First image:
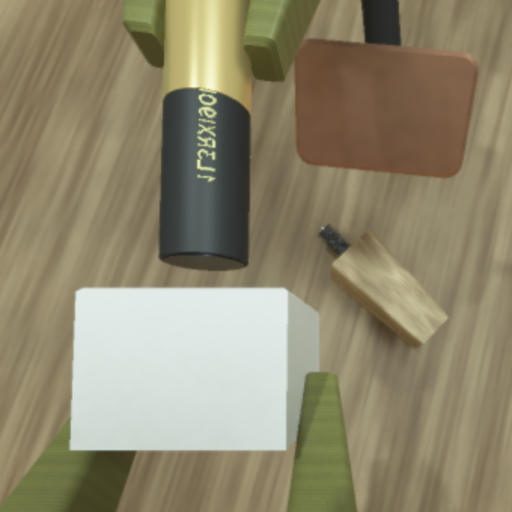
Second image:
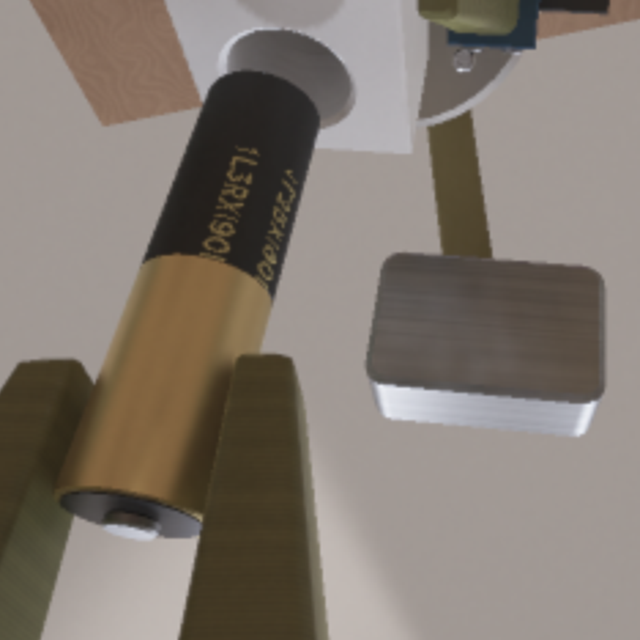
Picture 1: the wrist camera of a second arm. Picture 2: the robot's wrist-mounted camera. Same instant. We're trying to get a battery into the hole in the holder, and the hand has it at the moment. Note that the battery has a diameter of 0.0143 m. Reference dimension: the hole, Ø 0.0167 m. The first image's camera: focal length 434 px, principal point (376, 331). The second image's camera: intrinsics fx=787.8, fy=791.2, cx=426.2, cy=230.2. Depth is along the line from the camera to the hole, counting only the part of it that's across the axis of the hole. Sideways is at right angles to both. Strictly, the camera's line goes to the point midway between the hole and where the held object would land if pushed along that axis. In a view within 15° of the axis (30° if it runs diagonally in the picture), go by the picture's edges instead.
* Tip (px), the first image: (205, 263)
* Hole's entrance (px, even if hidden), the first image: (209, 300)
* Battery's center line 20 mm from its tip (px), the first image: (207, 149)
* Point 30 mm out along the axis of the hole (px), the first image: (213, 125)
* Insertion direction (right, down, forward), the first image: [0.00, 1.00, -0.05]
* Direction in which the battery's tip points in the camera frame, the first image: [0.00, 1.00, -0.05]
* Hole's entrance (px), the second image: (287, 83)
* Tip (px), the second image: (264, 110)
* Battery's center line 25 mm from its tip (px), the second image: (209, 279)
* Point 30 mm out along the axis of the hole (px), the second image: (228, 275)
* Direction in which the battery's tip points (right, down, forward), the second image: [0.12, -0.81, 0.58]
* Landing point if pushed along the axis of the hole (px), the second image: (275, 75)
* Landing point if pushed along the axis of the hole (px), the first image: (204, 300)
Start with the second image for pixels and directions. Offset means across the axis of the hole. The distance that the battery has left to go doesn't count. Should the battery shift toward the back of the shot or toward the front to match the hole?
Toward the back
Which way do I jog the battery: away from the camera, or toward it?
away
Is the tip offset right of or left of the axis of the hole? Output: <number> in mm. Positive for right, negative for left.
-2
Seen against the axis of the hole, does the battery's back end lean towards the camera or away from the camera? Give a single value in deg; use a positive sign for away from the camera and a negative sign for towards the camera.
0.0
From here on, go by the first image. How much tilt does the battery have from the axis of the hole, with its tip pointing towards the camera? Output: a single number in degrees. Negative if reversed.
0.0
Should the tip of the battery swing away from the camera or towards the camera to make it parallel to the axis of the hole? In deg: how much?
0.0 degrees
